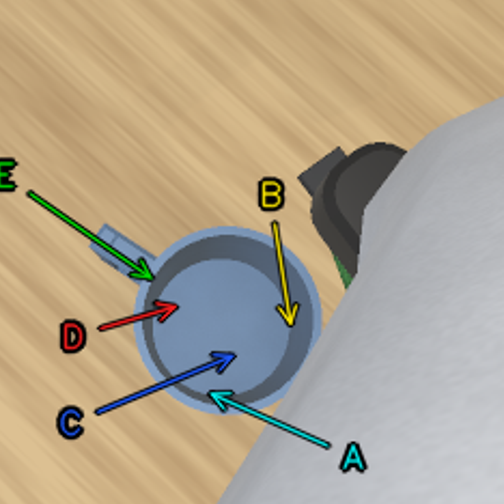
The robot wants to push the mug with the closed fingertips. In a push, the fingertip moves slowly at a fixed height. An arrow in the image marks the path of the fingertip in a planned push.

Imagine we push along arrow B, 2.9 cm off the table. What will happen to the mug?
It slides, and turns clockwise by about 45° (seen from above).
